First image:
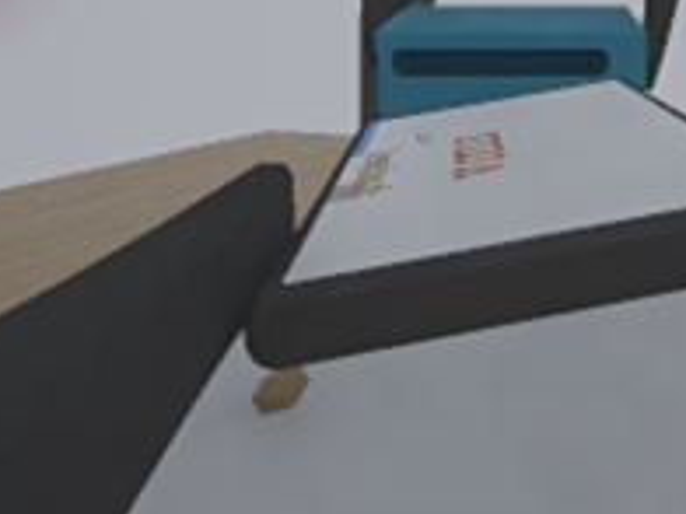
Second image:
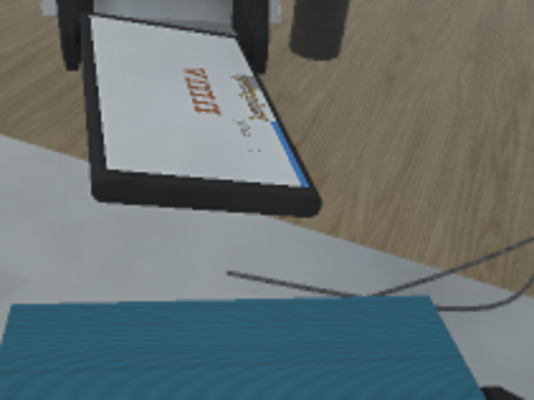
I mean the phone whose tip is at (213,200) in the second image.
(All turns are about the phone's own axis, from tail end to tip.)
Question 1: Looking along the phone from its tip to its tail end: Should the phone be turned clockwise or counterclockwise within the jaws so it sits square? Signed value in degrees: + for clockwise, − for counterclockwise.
-9
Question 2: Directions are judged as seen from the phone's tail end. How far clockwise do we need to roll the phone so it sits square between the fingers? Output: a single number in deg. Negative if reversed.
9
